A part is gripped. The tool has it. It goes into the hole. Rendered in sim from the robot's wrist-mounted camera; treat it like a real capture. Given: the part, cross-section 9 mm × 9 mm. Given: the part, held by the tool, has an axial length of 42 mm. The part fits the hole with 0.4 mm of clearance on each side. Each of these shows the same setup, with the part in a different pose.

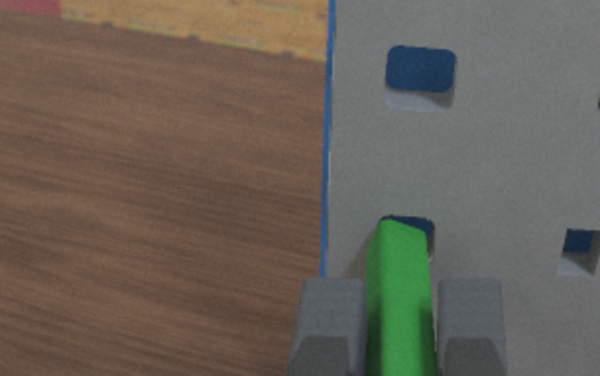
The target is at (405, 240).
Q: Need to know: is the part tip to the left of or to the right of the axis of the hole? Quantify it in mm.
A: 1.6 mm left
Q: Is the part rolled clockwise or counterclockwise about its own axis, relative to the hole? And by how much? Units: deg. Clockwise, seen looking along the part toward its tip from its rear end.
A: 19° clockwise
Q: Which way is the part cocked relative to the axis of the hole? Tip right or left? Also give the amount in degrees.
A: 3° left

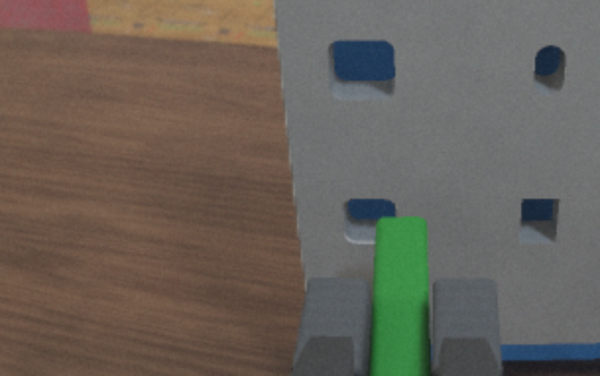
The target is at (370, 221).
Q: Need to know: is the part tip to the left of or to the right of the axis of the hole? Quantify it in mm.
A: 6.1 mm right
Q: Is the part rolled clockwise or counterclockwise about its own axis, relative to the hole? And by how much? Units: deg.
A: 0°
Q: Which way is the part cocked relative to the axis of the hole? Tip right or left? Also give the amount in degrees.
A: 2° left

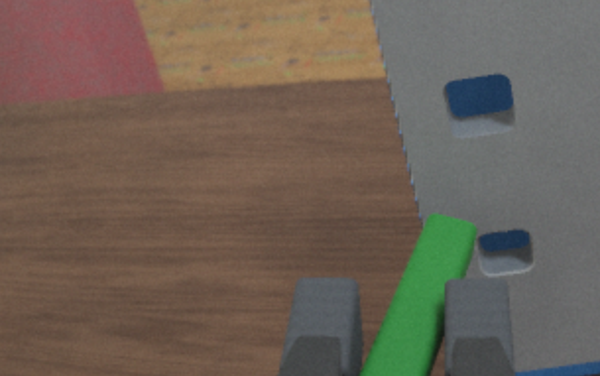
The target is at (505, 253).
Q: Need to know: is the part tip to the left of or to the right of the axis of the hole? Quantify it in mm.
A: 9.9 mm left
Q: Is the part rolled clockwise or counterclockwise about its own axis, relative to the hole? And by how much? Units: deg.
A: 17° clockwise
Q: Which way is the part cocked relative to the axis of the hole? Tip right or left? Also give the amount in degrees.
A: 14° right

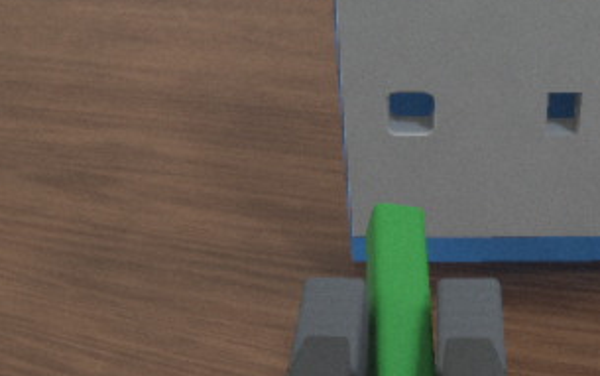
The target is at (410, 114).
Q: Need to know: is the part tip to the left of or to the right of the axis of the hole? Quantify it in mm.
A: 1.6 mm left
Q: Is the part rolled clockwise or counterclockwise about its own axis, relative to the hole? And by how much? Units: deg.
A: 14° clockwise
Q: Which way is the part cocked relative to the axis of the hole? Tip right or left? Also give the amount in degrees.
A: 5° left

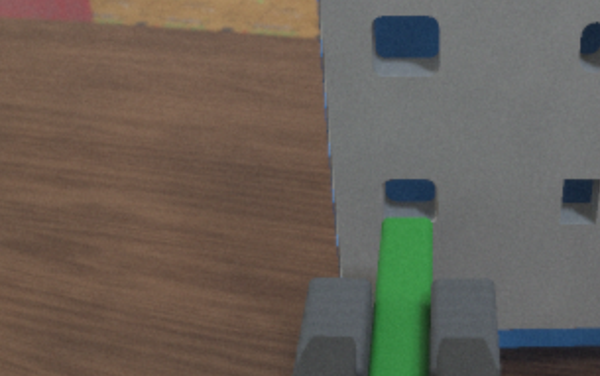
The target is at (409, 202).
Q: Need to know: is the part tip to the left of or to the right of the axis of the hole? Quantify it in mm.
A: 0.0 mm
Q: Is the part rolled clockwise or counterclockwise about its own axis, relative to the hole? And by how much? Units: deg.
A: 0°
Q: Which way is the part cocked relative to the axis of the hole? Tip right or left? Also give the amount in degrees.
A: 0°

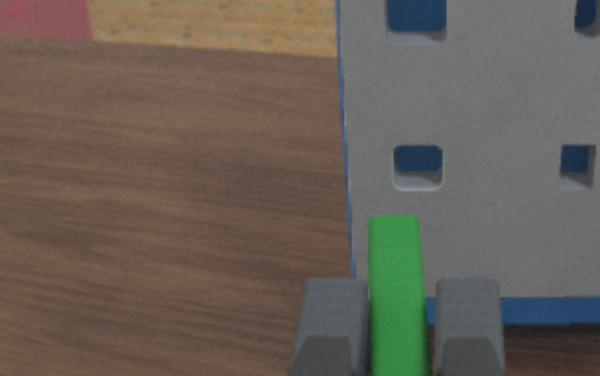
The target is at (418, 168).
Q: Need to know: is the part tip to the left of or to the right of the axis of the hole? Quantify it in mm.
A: 3.7 mm left
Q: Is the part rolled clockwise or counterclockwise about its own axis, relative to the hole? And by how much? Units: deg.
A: 0°
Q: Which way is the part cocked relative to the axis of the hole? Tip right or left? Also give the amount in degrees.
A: 5° left

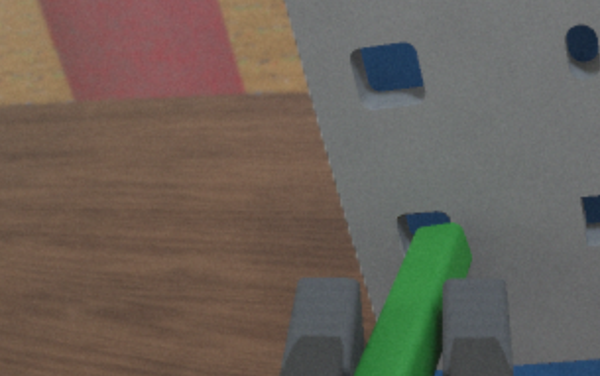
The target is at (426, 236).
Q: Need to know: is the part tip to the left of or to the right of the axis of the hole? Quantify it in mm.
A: 3.4 mm right
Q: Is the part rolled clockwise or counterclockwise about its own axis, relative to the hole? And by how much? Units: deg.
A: 7° counterclockwise
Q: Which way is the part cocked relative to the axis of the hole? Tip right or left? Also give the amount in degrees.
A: 5° right

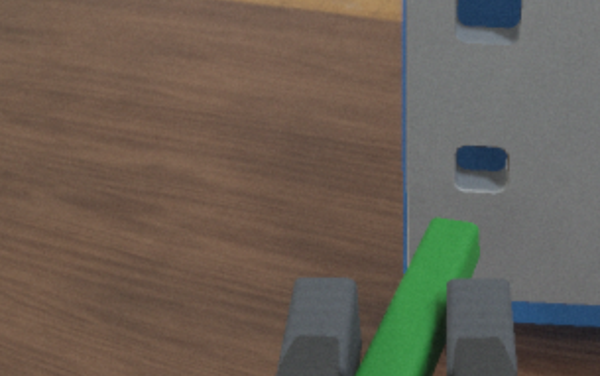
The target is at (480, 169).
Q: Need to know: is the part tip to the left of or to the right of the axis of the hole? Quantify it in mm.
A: 3.6 mm left
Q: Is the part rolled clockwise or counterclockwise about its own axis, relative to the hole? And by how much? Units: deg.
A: 3° counterclockwise
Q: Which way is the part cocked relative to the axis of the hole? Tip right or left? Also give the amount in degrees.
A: 11° right
